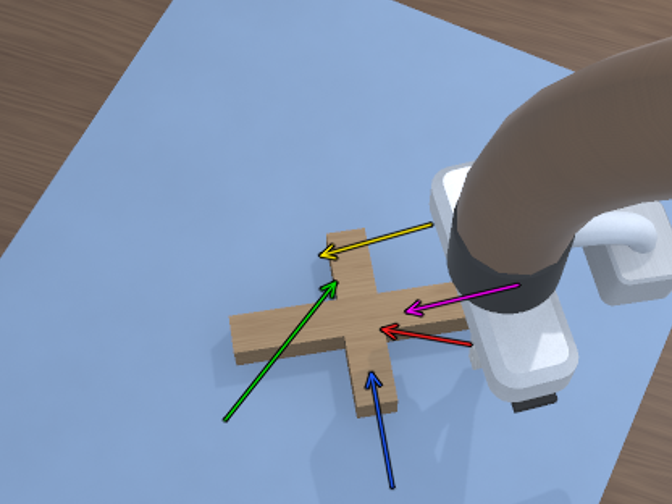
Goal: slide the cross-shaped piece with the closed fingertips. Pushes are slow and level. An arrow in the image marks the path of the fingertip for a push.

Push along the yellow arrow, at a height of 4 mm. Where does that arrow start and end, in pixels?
From [431, 224] to [321, 255]

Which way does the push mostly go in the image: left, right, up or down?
left

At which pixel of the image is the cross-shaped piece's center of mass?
[360, 321]

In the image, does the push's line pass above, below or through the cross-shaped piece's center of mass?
Above it

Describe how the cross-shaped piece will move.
It slides, and turns counterclockwise by about 25° (seen from above).
